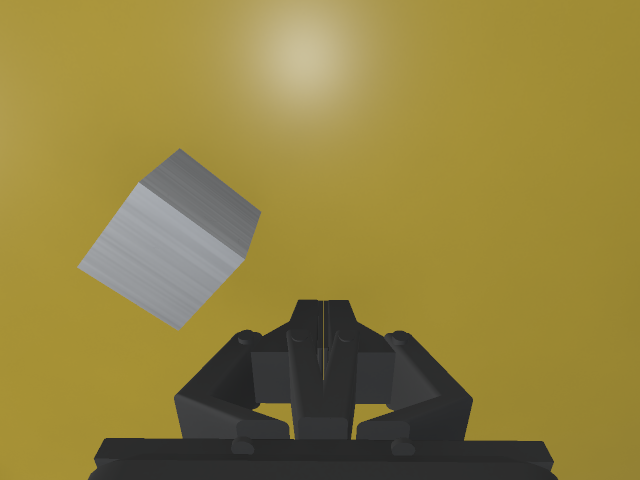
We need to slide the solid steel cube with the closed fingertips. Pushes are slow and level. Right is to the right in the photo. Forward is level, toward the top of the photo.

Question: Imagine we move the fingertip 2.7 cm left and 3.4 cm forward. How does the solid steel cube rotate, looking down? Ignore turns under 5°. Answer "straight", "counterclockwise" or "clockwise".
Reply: counterclockwise

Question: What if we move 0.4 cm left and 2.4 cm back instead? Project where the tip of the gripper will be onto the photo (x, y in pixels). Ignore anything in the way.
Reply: [311, 375]

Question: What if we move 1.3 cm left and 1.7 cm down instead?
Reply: [289, 294]
